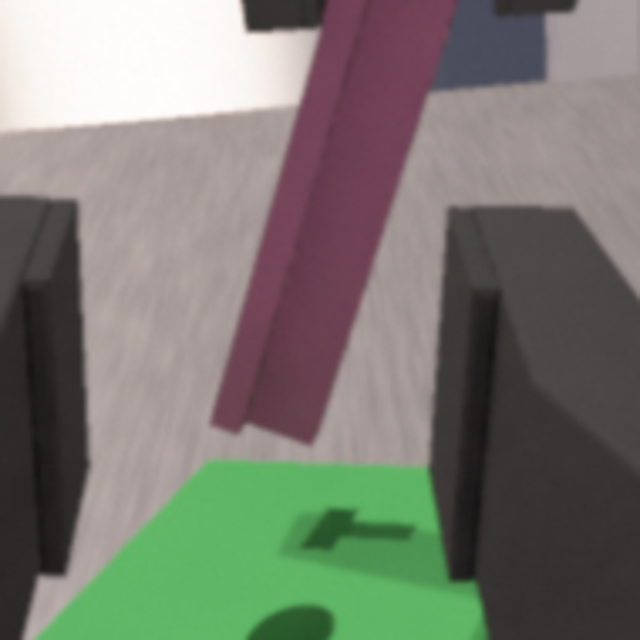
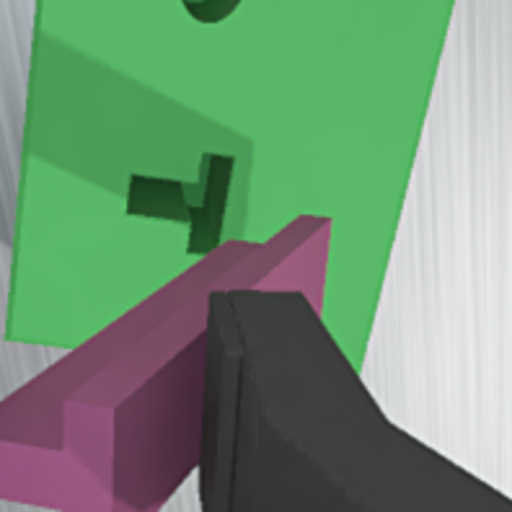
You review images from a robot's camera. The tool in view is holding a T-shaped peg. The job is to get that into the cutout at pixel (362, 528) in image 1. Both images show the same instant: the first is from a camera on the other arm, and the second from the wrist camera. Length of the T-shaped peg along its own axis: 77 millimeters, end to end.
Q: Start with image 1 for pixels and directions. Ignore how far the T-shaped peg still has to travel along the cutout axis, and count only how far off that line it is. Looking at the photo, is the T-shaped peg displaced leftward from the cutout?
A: Yes
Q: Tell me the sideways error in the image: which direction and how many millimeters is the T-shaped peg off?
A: Left, 11.4 mm
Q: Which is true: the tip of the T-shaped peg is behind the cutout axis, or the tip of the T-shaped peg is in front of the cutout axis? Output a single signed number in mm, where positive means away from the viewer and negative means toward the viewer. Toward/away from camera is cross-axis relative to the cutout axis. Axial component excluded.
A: 7.5
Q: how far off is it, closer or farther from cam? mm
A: farther, 7.5 mm
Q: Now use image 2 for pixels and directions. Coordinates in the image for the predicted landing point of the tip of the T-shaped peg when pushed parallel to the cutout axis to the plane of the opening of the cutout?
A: (264, 237)
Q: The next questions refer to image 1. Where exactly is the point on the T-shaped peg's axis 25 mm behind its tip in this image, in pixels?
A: (320, 251)
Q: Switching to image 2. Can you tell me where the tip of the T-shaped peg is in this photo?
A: (276, 264)
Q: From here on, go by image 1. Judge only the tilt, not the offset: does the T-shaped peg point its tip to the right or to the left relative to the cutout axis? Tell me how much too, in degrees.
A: 21 degrees left
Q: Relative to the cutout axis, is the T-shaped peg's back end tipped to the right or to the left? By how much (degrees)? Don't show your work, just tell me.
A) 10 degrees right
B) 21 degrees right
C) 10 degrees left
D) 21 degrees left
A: B
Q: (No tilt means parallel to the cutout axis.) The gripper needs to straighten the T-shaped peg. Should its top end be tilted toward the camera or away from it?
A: away
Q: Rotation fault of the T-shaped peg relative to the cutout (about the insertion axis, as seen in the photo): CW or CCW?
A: CCW
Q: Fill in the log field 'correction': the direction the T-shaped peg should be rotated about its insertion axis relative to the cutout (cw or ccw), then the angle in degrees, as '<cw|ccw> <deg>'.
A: cw 7
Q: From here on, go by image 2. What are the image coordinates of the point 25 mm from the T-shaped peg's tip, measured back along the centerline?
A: (222, 311)
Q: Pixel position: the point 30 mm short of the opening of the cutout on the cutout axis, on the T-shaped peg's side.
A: (190, 260)
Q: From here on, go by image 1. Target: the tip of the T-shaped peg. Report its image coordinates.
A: (268, 422)
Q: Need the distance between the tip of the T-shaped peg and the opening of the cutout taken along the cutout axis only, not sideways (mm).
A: 13.5
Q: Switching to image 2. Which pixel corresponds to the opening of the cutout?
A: (177, 201)
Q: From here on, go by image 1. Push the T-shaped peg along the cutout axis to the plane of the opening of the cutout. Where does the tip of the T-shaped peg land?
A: (277, 515)
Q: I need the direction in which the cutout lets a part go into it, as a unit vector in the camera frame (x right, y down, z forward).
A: [0.09, 0.89, 0.44]
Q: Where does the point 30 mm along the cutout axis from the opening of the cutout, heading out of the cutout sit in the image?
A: (345, 311)
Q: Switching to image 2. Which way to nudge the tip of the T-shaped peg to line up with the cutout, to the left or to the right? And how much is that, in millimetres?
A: 12.7 mm left
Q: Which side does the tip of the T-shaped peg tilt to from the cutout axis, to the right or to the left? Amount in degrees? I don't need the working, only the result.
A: 22 degrees right
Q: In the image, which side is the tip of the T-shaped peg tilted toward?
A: Right
